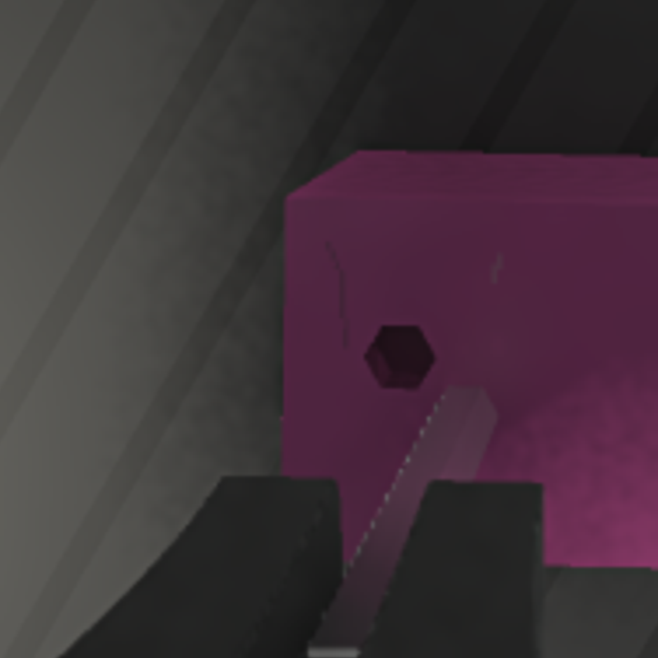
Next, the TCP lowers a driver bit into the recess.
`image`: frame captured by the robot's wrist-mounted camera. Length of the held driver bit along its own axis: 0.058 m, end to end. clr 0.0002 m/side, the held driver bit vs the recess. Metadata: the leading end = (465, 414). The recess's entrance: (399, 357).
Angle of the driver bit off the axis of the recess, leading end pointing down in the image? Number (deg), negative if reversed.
0

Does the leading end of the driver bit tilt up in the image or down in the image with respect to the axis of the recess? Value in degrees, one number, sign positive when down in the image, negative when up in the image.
0

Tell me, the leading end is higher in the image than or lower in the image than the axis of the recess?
Lower

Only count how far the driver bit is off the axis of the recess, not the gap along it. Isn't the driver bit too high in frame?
No

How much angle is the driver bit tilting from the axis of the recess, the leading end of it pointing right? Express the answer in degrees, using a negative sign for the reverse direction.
0

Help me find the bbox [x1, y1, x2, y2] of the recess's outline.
[365, 325, 434, 389]

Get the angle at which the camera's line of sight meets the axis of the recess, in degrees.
13°

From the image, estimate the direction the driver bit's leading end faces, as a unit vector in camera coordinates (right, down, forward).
[-0.01, -0.04, 1.00]

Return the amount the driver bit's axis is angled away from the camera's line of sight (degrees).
13°

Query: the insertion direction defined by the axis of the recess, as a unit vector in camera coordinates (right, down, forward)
[0.00, -0.04, 1.00]

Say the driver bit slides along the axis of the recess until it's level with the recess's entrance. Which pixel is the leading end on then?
(466, 411)

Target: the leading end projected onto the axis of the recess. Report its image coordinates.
(397, 360)

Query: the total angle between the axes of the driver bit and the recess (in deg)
0°
